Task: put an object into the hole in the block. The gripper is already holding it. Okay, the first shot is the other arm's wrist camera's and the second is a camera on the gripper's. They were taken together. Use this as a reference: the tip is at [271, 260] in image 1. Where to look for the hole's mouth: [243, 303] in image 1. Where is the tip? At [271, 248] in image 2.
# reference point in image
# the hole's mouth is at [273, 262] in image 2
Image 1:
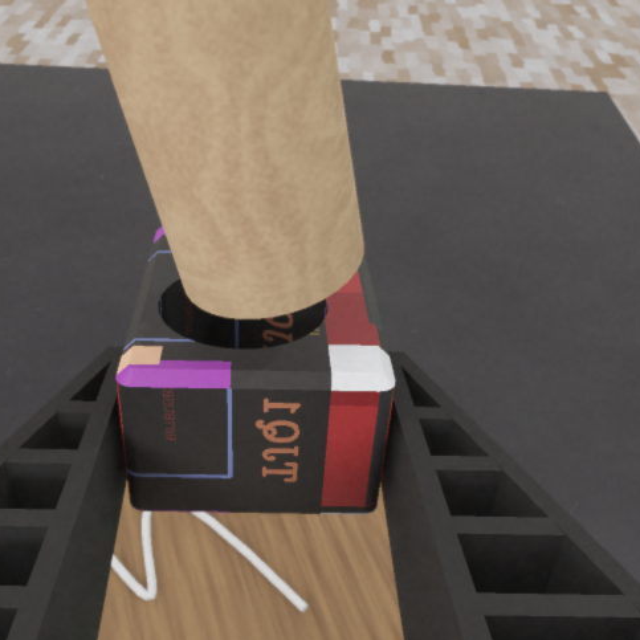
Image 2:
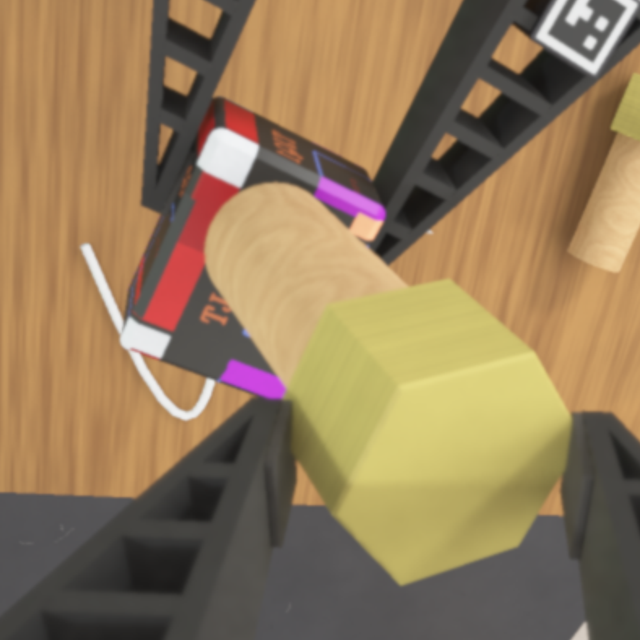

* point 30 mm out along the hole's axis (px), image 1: [244, 110]
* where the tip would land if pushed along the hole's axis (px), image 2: [267, 227]
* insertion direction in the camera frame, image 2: [-0.20, -0.57, 0.80]
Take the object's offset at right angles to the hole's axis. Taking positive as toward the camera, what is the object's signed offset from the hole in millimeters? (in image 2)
+7.7 mm
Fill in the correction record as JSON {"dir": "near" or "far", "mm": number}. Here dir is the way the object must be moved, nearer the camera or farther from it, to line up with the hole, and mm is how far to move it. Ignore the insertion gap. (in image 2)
{"dir": "far", "mm": 7.7}
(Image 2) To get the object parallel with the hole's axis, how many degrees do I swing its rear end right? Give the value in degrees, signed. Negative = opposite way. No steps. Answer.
-15
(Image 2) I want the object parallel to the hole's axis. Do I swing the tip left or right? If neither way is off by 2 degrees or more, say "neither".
right
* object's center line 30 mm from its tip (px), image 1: [220, 50]
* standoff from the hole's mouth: 10.8 mm
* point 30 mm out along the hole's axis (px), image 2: [283, 328]
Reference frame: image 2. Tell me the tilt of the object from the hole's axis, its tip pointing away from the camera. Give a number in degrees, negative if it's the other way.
-1
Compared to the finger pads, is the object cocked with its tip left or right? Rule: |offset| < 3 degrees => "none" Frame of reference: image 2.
left
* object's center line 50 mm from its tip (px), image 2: [370, 364]
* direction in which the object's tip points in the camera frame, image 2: [-0.45, -0.53, 0.72]
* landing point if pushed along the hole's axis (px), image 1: [270, 324]
